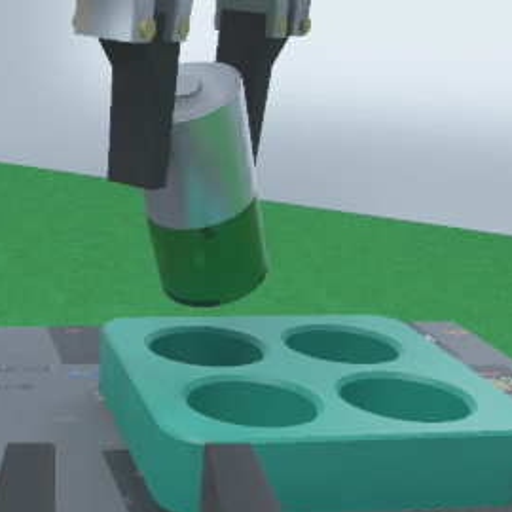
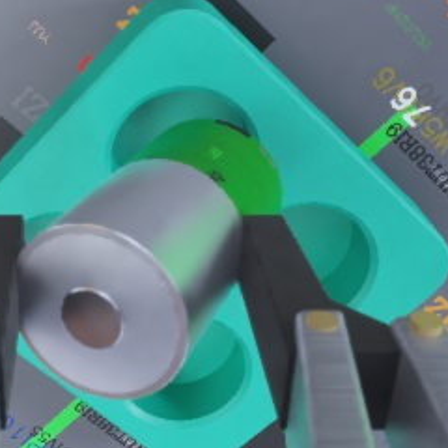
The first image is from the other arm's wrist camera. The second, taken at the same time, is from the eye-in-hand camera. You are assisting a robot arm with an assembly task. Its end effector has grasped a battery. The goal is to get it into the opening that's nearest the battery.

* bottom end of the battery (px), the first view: (214, 274)

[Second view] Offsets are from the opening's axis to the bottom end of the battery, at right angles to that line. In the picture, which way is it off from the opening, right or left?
right
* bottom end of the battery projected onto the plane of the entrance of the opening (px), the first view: (207, 340)
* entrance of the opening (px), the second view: (182, 161)
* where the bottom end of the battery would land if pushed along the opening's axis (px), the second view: (199, 154)

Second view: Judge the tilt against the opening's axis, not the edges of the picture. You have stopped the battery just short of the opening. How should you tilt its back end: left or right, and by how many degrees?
Right, 24°

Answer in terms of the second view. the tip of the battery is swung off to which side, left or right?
right

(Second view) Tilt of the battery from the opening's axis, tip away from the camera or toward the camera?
away

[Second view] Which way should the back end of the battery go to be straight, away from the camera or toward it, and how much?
Away from the camera, 9 degrees.
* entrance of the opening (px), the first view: (206, 345)
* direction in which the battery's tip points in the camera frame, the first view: [0.23, 0.69, 0.68]
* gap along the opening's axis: 21.4 mm
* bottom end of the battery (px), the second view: (209, 188)
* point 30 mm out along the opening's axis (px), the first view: (215, 250)
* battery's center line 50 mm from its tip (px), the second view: (120, 286)
